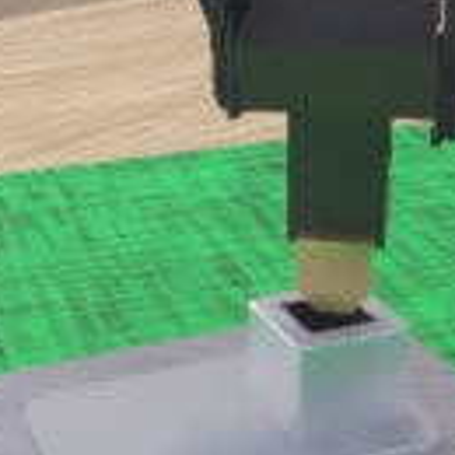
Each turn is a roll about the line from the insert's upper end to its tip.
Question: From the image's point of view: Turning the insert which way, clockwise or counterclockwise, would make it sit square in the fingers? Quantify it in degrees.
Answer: clockwise, 16°
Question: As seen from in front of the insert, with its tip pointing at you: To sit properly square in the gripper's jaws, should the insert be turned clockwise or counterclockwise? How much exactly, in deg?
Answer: counterclockwise, 16°
